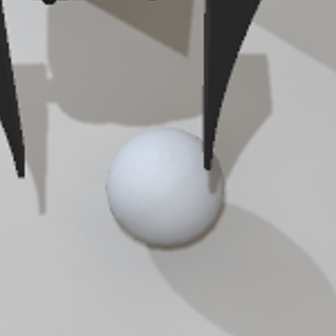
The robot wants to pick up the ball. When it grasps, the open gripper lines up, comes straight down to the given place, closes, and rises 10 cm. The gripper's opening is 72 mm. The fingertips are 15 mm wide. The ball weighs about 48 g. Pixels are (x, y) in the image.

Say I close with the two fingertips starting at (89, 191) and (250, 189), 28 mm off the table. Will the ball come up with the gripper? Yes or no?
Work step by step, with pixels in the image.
Way in: clear.
The fingers overlap it by 26 mm from their tips.
Width at the pads: 53 mm
Once gripped, the pads press on it about 5° from head-on.
Weight: about 48 g
Center of mass: (165, 187), 3 mm horizontally from the middle of where it's gripped
The pads can hold that.
Answer: Yes
